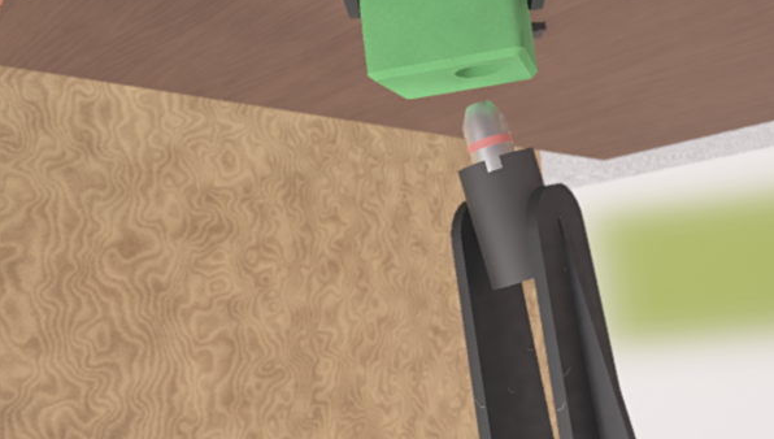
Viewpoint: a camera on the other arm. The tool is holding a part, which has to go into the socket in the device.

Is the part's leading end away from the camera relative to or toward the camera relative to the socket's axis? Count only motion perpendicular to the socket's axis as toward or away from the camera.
Away
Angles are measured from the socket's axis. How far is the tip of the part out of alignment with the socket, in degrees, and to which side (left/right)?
9.4 degrees, left
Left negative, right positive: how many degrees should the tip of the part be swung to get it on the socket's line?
9.4°
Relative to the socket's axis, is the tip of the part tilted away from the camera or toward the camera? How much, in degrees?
2.0° away
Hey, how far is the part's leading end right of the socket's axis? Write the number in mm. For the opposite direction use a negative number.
-1
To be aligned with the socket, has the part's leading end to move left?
No
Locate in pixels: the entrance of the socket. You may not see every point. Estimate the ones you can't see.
(478, 71)
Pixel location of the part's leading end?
(478, 105)
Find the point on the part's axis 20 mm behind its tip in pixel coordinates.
(502, 182)
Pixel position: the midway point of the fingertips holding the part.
(511, 192)
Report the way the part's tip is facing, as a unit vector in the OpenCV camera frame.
[-0.29, -0.95, 0.12]
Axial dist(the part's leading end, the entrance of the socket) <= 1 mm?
No
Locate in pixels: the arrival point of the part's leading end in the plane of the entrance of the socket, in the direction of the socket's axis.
(474, 75)
